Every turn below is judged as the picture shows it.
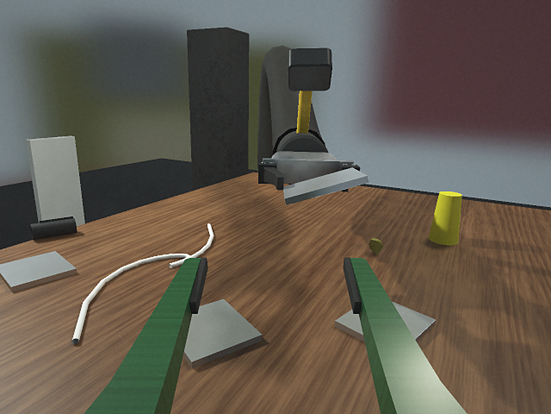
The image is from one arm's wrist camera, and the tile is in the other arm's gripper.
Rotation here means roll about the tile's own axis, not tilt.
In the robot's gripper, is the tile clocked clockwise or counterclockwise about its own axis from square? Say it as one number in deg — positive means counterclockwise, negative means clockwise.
17
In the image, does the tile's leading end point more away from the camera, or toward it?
Toward
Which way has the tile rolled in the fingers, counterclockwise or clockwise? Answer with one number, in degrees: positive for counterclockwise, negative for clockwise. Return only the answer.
17
